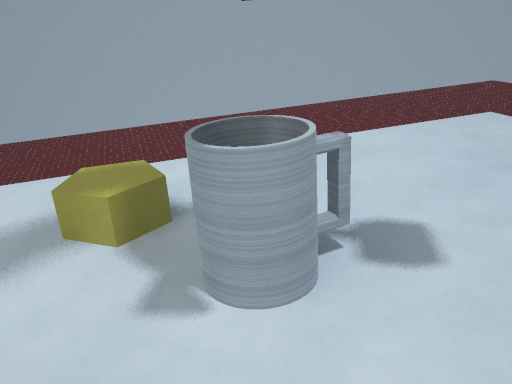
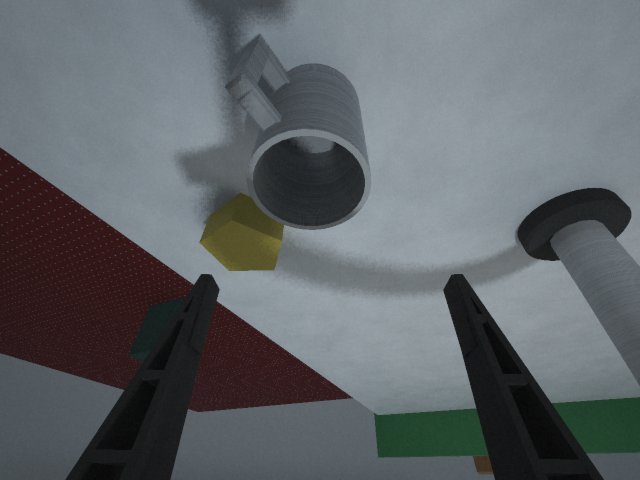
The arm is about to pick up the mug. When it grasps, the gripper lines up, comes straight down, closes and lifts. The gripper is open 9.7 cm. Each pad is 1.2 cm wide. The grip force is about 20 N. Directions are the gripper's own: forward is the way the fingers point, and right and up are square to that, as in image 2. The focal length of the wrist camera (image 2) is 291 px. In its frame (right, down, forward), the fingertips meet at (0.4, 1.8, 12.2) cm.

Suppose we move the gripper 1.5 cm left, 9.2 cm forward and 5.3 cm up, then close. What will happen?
It's held firmly, and lifts cleanly.

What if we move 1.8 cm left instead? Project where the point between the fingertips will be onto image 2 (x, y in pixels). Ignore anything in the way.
(288, 282)

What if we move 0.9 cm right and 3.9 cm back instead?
(358, 381)

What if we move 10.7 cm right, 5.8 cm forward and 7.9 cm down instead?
(474, 274)

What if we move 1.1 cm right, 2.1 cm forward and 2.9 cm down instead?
(350, 279)
